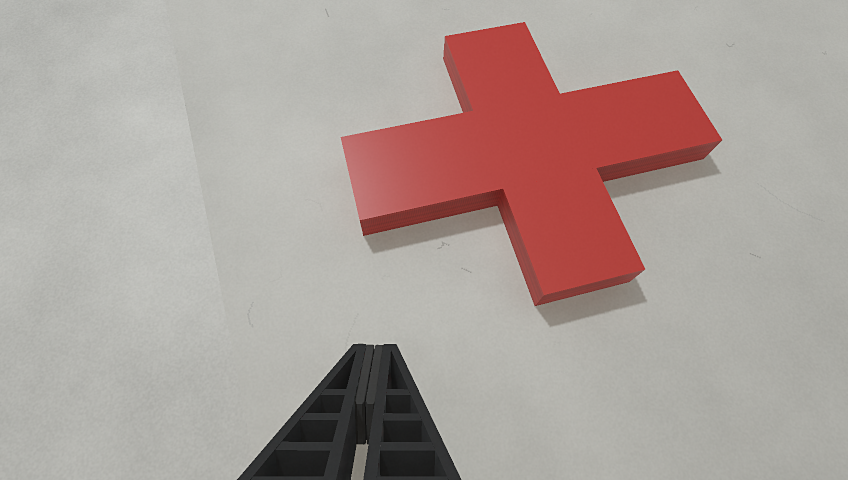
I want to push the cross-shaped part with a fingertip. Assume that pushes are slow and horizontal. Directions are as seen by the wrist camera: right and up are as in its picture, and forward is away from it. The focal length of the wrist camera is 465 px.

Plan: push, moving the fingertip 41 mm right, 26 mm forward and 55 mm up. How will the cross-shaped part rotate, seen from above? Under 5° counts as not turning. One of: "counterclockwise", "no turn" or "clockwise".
no turn

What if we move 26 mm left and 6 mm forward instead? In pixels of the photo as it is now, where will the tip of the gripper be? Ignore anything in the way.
(278, 356)
